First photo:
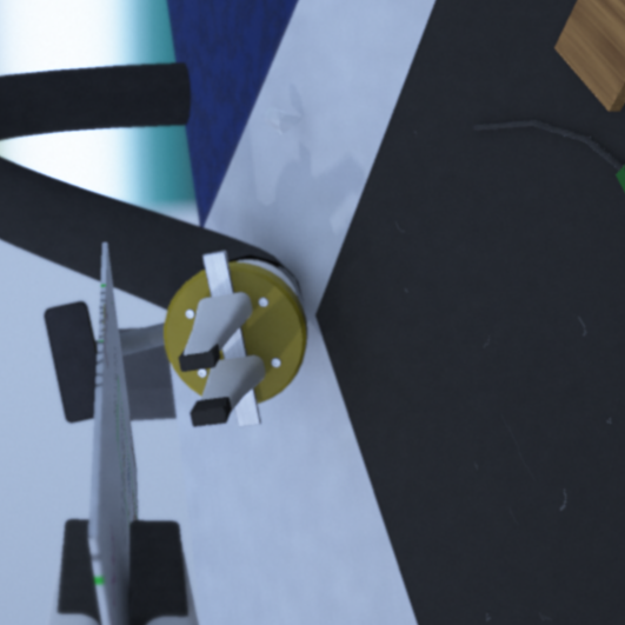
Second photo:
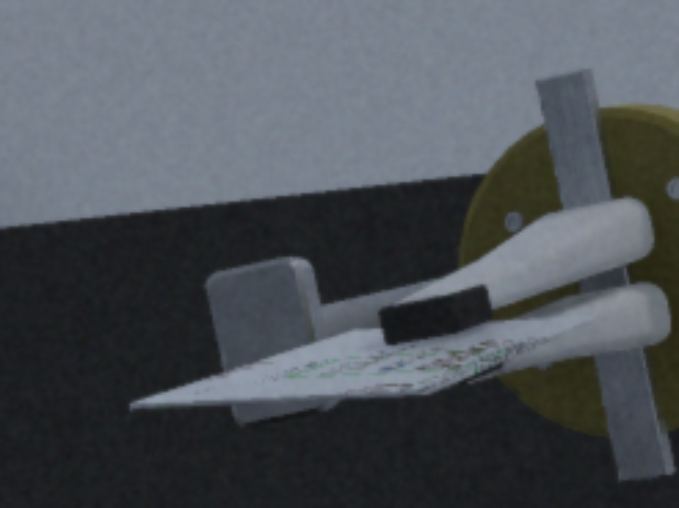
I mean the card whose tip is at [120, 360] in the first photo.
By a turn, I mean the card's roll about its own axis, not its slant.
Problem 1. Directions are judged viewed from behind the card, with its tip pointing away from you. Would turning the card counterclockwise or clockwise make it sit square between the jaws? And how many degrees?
6° clockwise
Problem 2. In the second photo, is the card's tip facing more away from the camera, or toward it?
Toward
